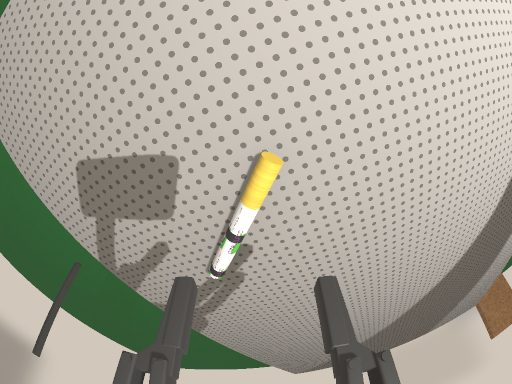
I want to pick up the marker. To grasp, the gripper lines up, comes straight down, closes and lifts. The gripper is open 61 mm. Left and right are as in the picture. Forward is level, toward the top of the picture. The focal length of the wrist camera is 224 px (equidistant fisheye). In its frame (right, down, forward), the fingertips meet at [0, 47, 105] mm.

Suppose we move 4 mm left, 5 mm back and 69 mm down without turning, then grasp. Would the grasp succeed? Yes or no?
No

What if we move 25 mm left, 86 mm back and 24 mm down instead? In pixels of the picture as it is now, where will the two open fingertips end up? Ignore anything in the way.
[192, 310] and [261, 312]

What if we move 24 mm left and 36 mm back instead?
[172, 309] and [266, 313]

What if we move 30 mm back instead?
[206, 308] and [305, 308]

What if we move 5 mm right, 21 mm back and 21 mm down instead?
[215, 274] and [310, 272]
